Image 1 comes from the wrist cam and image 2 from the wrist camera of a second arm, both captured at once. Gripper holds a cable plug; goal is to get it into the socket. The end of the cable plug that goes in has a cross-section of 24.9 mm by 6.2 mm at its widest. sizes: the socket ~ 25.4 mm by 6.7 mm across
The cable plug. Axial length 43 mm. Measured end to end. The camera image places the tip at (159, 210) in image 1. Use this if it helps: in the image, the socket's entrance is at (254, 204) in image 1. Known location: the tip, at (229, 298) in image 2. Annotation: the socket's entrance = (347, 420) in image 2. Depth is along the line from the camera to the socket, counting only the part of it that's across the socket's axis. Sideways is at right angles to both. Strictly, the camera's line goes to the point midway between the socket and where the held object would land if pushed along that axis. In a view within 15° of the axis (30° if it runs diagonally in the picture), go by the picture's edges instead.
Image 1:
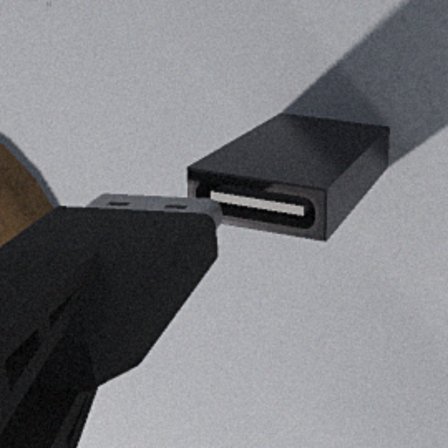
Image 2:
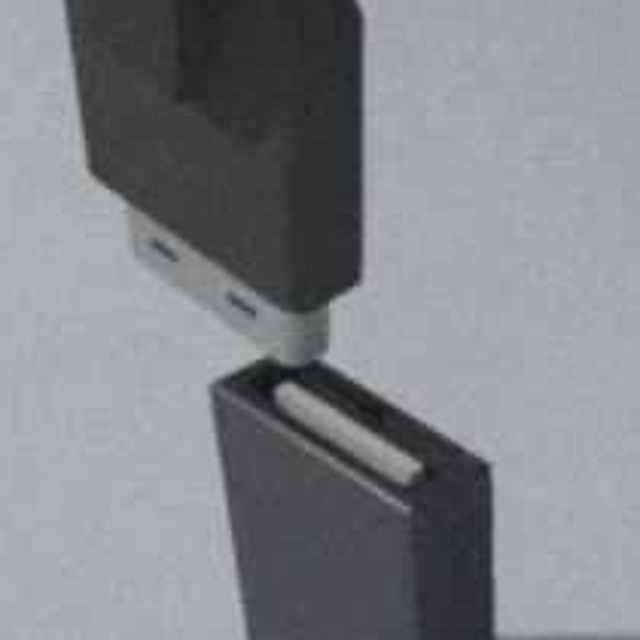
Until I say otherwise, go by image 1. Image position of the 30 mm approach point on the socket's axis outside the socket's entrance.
(162, 279)
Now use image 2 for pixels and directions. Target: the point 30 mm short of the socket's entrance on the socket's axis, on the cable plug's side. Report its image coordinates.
(323, 147)
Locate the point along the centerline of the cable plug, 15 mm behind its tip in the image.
(220, 175)
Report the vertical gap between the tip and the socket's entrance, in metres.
0.0073
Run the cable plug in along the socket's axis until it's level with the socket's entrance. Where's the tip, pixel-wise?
(238, 358)
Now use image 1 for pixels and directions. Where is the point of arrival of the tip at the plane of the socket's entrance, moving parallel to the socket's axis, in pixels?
(181, 196)
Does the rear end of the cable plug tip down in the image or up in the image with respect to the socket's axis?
down
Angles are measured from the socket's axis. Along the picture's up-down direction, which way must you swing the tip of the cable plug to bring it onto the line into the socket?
Downward
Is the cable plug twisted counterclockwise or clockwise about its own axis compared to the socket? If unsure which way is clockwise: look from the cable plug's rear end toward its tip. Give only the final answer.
counterclockwise
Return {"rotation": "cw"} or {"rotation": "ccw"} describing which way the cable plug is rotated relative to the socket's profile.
{"rotation": "ccw"}
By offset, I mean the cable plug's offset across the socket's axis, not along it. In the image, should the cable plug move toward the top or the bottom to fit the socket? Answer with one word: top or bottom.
bottom
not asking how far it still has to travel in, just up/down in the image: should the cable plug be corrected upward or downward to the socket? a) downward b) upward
a
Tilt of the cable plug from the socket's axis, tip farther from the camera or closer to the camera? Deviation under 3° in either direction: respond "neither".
farther
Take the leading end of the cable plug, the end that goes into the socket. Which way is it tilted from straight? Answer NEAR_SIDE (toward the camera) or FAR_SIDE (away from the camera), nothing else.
FAR_SIDE
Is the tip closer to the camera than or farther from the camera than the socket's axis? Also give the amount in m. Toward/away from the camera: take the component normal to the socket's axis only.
0.0127 m farther
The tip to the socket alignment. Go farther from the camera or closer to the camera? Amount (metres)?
0.0127 m closer
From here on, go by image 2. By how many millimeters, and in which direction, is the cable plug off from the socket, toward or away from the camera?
12.5 mm away from the camera
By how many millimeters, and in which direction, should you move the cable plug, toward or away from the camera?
12.5 mm toward the camera
